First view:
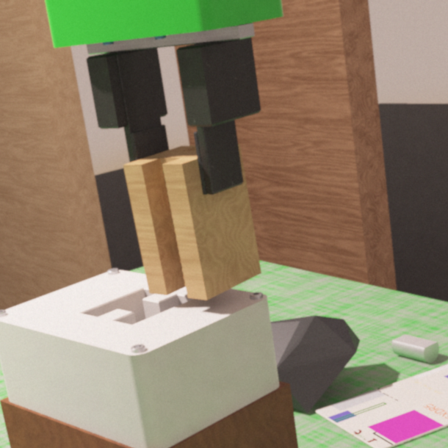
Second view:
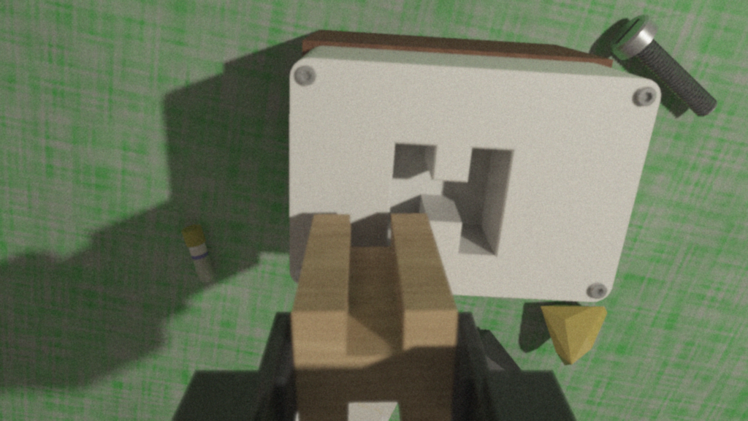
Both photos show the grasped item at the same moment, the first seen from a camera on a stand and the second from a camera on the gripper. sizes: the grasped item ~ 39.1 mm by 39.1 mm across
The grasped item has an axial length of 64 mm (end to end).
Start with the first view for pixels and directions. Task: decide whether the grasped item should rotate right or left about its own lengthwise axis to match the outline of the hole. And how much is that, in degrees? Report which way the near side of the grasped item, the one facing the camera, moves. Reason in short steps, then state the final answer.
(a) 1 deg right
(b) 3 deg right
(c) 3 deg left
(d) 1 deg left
Across its tip, its midline runs from [177, 296] to [231, 270]
Matched to the hole, that would run from [175, 296] to [233, 270]
So it's rolled about 3° right
Answer: c
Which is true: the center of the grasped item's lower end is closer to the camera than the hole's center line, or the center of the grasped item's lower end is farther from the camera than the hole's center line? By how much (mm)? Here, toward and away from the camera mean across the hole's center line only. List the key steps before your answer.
The first view: tip at [205, 283], hole at [138, 305]
The second view: tip at [370, 264], hole at [447, 202]
Let g be the gap along the axis, d the offset away from the first view's camera, and s the offset to the right in the first view
s ≈ 34.1 mm
In the first view it looks 4.7 mm out along the axis: 0.96 g + 0.29 d - 0.01 s = 4.7
In the second view it looks 12.0 mm out along the axis: 0.38 g + 0.82 d + 0.42 s = 12.0
Solving: g = 7.1 mm, d = -6.1 mm
Answer: closer, 6.1 mm
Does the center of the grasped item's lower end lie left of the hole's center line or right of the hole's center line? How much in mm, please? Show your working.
Tip at [205, 283], hole at [138, 305]
Gap along the axis ≈ 7.1 mm
Pushed straight in, it lands at [207, 297]
Its miss has a component of 69.7 px right
Scale that way ≈ 2.05 px/mm
Offset = 69.7 / 2.05 = 34.0 mm
Answer: right, 34.0 mm
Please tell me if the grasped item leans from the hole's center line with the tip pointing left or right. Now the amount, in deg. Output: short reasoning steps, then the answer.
Tip at [205, 283]
50 mm back along its center line: [186, 183]
If it were straight, that would be at [189, 182]
The difference has a component of 3.0 px left
At about 2.12 px/mm, that's 3.0 / 2.12 = 1.4 mm
Its back end leans asin(1.4 / 50) = 2° that way, so its tip points right
Answer: right, 2 deg
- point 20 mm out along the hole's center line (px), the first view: [131, 266]
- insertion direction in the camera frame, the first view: [0.14, 0.95, 0.28]
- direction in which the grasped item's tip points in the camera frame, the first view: [0.17, 0.94, 0.28]
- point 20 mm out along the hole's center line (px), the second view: [455, 224]
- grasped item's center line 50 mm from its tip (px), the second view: [373, 346]
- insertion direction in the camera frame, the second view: [0.00, -0.37, 0.93]
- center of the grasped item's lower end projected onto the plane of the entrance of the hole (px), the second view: [370, 255]
